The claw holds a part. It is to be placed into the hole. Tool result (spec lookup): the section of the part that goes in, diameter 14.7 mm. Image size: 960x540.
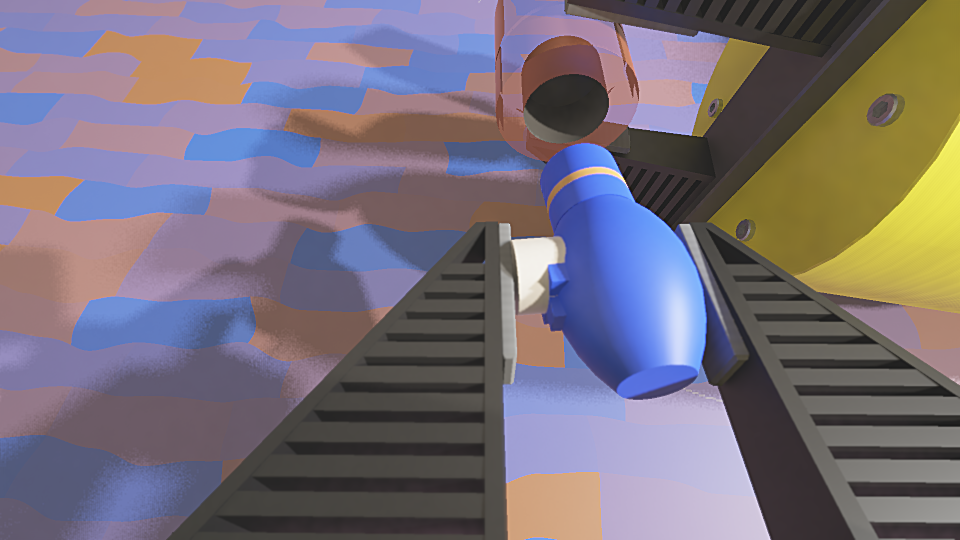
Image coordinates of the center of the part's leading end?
(576, 174)
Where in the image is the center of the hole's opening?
(565, 111)
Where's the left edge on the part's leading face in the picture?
(541, 184)
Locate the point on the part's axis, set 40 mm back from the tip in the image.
(646, 356)
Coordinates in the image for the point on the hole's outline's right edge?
(609, 102)
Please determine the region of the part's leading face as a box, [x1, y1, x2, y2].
[541, 143, 611, 201]
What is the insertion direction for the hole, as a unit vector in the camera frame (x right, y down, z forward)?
[0.01, -0.87, 0.50]
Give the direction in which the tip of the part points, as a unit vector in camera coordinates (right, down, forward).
[-0.09, -0.76, 0.64]
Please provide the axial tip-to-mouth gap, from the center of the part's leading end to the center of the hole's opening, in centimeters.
1.2 cm
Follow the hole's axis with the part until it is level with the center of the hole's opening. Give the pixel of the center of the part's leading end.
(570, 132)
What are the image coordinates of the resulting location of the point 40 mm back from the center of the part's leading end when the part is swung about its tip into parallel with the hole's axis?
(604, 376)
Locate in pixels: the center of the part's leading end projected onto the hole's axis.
(571, 154)
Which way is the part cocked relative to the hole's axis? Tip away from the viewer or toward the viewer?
Away
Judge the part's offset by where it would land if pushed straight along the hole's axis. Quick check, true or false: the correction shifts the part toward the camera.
True
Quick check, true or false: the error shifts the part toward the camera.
False
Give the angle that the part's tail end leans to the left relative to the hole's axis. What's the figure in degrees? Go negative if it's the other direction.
-8
